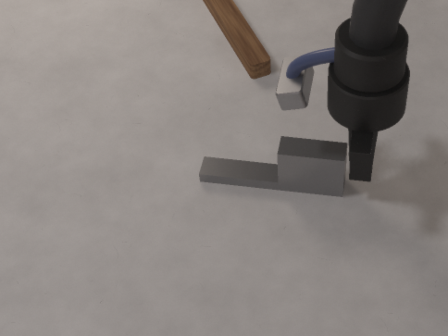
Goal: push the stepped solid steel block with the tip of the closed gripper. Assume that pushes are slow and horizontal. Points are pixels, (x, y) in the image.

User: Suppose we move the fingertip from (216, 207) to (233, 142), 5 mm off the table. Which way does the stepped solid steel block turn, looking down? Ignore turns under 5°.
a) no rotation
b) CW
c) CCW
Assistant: b
